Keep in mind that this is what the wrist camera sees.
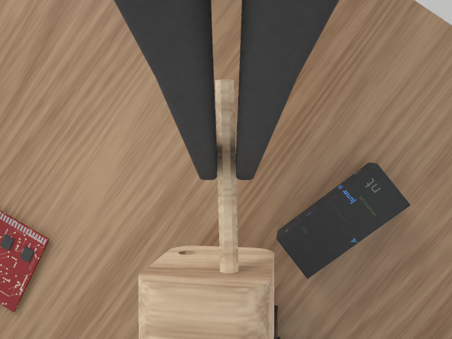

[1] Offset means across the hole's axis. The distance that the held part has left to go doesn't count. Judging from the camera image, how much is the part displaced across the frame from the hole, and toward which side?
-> 17.5 mm toward the right

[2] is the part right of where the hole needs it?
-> yes

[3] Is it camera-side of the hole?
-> Yes.

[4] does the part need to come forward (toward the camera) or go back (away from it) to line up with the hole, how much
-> back, 30.3 mm

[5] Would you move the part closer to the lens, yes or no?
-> No
